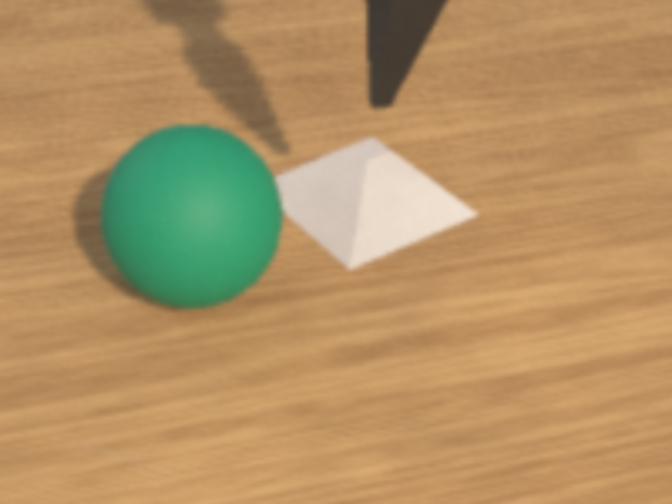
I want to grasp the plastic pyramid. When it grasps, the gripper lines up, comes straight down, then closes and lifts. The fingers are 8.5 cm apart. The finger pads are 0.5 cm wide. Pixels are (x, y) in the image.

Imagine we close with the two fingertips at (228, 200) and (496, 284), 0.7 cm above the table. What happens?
The fingers miss it, and close on air.
